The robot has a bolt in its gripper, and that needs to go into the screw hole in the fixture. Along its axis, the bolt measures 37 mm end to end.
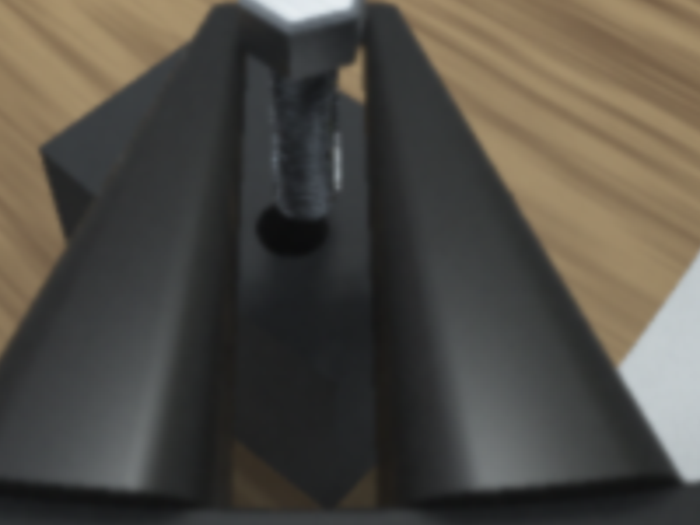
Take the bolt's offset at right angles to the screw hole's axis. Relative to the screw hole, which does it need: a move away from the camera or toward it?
toward

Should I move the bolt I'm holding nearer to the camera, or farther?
I should move it nearer.

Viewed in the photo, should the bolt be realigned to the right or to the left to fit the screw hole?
Left

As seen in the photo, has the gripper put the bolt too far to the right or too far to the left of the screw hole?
It has put it too far to the right.
